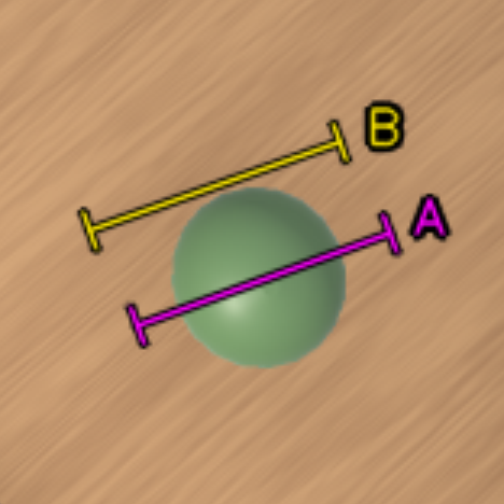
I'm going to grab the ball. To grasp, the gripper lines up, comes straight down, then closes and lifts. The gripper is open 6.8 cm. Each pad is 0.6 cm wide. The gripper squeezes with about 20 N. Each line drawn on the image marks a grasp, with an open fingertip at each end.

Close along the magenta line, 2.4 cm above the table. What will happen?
It's held firmly, and lifts cleanly.
